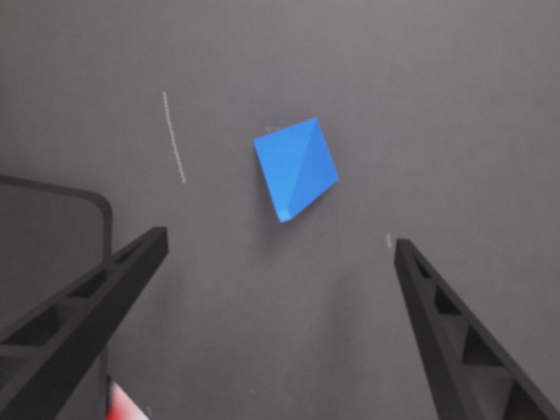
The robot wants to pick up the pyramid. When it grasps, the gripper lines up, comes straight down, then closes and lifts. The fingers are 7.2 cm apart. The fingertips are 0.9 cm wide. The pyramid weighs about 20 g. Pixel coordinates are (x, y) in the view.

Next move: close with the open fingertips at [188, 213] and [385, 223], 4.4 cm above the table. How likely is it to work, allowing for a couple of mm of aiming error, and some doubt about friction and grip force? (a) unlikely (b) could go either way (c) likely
a
